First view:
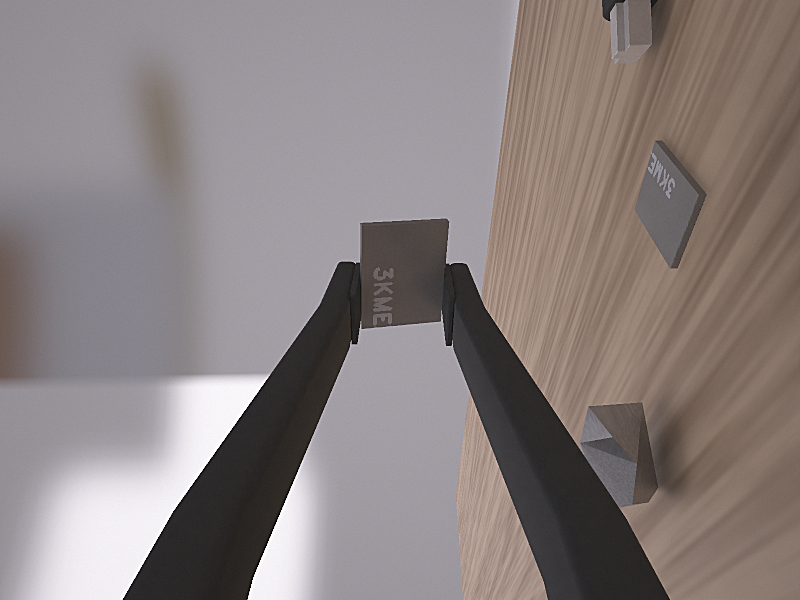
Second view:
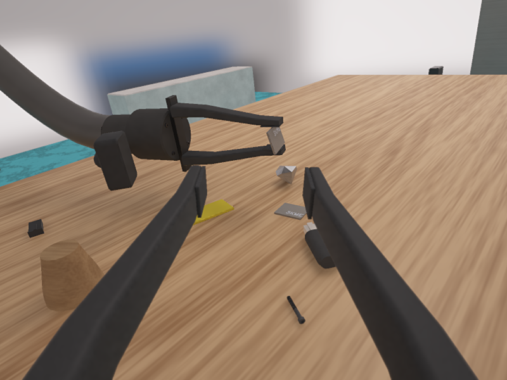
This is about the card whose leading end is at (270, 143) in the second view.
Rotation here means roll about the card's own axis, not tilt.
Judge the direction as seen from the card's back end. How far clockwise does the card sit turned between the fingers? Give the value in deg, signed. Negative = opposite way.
14

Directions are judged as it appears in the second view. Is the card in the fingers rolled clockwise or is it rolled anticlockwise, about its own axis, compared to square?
Anticlockwise
